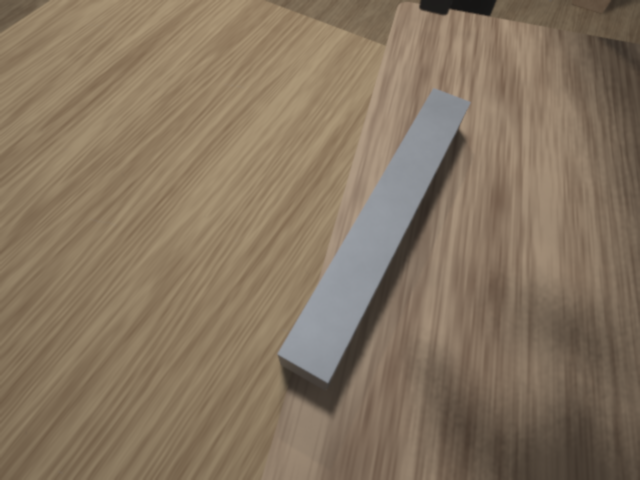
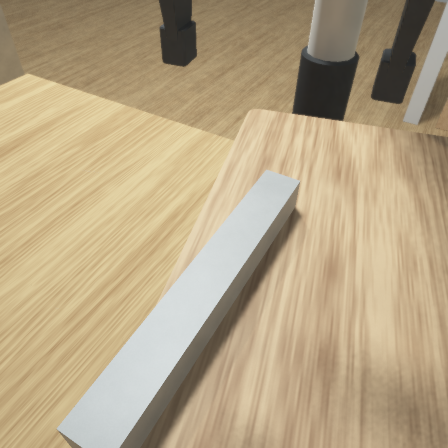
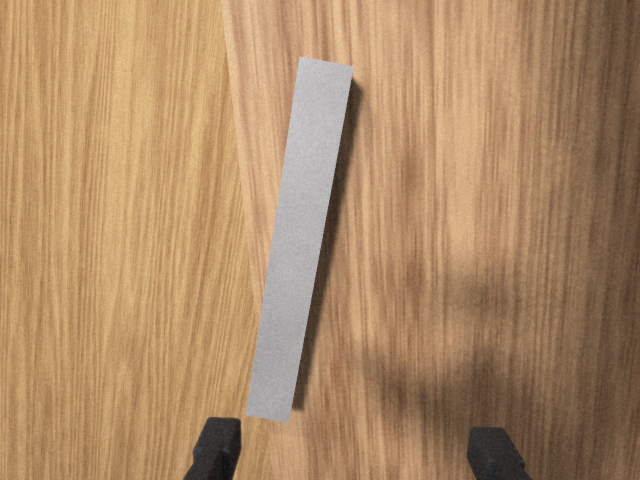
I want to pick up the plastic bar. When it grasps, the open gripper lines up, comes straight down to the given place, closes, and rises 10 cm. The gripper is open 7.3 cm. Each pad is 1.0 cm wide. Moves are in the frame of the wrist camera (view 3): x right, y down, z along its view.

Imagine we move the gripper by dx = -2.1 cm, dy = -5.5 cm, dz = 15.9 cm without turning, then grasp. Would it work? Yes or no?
Yes

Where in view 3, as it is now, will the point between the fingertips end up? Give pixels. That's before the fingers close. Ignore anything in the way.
(306, 252)

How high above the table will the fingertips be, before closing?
1.8 cm

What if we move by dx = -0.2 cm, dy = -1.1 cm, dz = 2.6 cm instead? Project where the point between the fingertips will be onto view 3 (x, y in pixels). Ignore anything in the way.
(344, 376)

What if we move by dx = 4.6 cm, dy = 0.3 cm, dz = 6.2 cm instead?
(439, 379)

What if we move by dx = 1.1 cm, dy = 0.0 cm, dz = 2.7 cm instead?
(375, 403)
